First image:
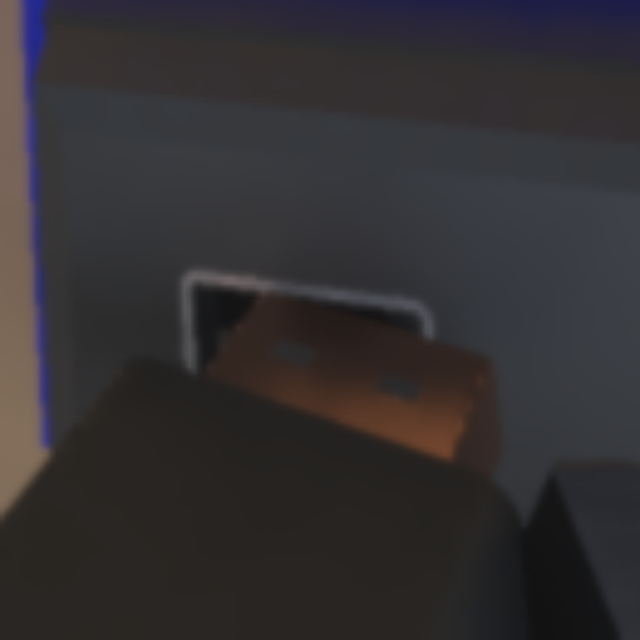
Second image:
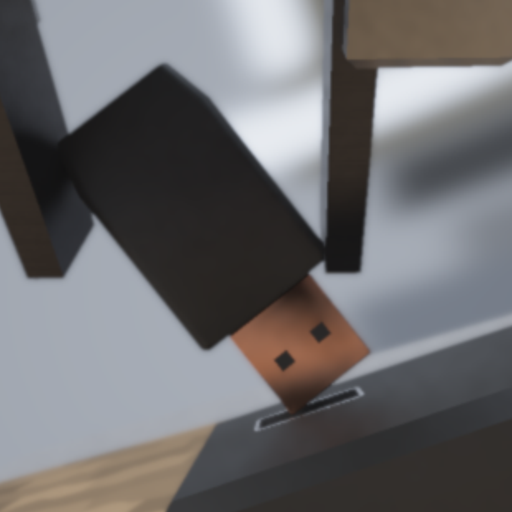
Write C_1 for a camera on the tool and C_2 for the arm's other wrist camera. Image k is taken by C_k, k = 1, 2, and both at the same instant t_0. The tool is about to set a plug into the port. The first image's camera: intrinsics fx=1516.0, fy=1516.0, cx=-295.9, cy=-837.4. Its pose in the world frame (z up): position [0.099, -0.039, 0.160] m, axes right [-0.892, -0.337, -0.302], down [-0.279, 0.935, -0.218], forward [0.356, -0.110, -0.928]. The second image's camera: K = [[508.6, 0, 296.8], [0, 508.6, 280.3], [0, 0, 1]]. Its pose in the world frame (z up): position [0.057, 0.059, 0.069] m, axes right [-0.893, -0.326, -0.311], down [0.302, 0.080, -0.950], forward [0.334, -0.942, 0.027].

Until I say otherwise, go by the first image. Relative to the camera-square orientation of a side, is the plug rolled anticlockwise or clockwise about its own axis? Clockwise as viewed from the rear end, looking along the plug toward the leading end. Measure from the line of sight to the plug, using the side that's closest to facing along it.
anticlockwise
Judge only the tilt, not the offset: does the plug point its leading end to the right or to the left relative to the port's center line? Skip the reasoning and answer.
right
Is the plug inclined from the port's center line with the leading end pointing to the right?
yes
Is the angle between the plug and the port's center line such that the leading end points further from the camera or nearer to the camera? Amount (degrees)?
nearer, 1°
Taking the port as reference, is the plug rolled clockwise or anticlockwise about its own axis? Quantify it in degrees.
0°
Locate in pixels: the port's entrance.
(307, 344)
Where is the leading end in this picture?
(378, 365)
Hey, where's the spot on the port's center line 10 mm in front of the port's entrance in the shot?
(320, 444)
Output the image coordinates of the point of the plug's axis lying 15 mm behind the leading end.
(294, 521)
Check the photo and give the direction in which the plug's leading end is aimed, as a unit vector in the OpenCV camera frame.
[0.61, 0.13, 0.78]
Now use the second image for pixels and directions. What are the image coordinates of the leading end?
(330, 380)
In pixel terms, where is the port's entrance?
(308, 408)
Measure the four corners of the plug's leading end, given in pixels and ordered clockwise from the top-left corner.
(291, 406), (366, 347), (372, 352), (292, 416)
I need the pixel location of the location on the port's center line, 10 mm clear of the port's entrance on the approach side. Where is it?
(282, 329)
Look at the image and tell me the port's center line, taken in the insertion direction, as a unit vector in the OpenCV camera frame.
[0.31, 0.95, -0.03]
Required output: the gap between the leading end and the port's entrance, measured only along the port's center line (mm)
2 mm
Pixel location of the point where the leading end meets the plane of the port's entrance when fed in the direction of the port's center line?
(336, 398)
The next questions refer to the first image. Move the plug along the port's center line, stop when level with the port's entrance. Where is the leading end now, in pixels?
(374, 344)
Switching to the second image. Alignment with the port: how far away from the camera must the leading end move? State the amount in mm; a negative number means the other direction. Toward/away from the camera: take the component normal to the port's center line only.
0
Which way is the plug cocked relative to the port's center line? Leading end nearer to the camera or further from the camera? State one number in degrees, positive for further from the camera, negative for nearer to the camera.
3
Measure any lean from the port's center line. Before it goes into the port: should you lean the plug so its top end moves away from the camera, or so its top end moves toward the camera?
away
